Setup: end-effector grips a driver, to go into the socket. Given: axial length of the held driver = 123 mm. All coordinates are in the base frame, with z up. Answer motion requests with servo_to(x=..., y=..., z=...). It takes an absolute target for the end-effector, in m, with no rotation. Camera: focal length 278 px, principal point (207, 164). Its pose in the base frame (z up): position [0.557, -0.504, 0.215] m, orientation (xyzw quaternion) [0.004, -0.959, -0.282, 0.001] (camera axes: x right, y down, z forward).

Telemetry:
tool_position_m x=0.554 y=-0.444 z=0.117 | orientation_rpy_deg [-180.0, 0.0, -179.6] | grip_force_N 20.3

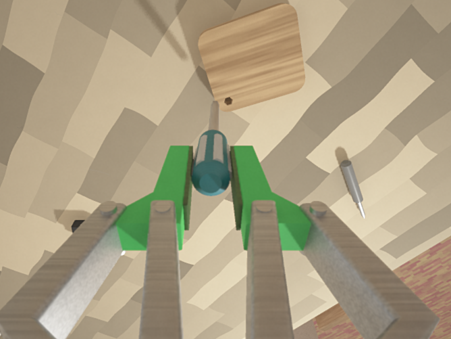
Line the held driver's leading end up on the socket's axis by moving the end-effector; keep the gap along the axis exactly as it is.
servo_to(x=0.544, y=-0.444, z=0.117)
